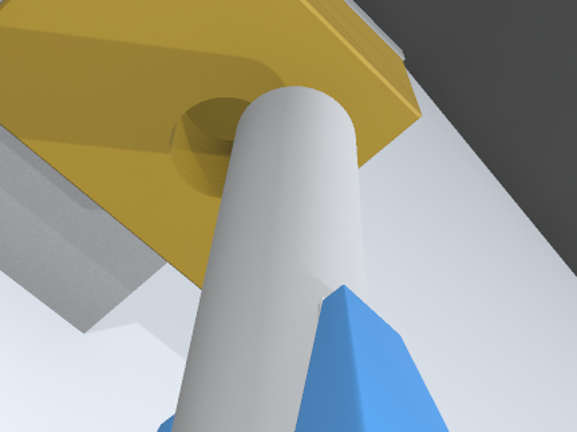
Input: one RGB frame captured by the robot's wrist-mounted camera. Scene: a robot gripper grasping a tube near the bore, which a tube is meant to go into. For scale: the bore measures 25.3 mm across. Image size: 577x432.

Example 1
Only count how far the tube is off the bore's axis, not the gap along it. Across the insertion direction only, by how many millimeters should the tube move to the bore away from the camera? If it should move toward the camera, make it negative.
+8.6 mm

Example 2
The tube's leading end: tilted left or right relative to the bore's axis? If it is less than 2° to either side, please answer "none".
right
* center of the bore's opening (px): (226, 149)
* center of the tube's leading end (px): (295, 141)
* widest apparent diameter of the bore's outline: 114 px
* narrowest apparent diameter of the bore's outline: 100 px
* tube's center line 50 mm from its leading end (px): (284, 294)
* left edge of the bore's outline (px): (169, 147)
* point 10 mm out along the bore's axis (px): (223, 171)
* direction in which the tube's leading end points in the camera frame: [0.03, -0.34, 0.94]
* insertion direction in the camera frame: [-0.02, -0.35, 0.94]
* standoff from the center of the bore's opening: 11.6 mm
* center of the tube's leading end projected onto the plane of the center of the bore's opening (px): (294, 116)
